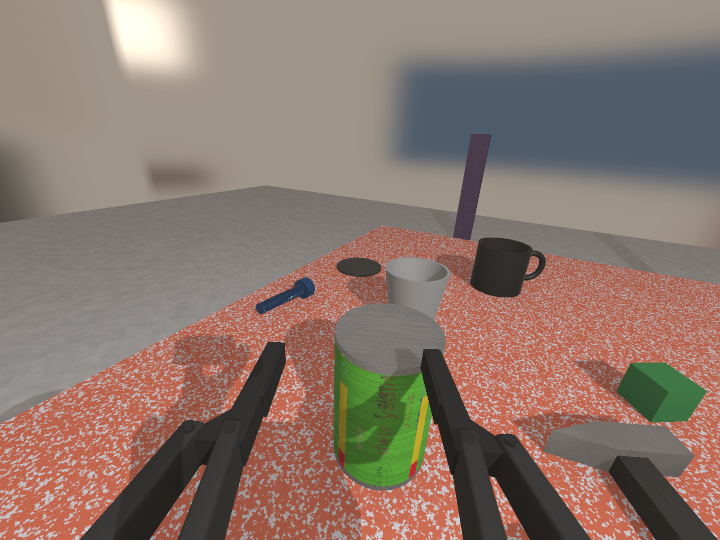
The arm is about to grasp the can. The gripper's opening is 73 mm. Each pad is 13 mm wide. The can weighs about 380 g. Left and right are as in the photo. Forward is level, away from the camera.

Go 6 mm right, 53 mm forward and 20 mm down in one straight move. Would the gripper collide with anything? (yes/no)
yes
